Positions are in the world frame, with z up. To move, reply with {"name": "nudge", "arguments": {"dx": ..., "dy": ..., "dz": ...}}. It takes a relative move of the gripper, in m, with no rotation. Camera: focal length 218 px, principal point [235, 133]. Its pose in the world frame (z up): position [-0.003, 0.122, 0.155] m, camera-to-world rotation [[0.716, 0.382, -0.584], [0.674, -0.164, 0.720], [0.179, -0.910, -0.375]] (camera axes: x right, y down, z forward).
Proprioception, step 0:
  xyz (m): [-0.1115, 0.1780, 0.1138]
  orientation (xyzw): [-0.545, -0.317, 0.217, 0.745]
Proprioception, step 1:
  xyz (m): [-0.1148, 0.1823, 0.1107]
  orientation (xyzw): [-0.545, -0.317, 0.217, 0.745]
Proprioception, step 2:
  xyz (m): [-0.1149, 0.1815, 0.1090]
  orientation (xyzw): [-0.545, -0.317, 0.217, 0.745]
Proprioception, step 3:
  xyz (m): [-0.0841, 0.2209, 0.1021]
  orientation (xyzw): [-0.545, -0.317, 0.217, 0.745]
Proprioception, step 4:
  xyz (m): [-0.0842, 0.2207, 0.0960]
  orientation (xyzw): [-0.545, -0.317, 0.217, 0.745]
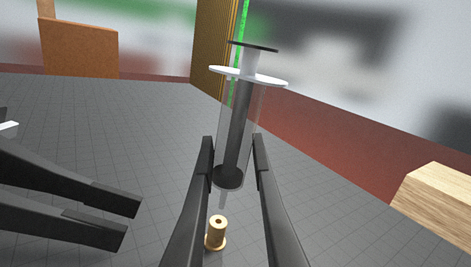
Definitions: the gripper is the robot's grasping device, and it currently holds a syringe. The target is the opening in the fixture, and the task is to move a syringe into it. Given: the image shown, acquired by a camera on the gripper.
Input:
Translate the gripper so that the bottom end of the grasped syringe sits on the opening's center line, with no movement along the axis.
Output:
{"name": "nudge", "arguments": {"dx": -0.0051, "dy": 0.0062, "dz": 0.0000}}

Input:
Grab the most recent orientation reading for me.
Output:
[-0.545, -0.317, 0.217, 0.745]
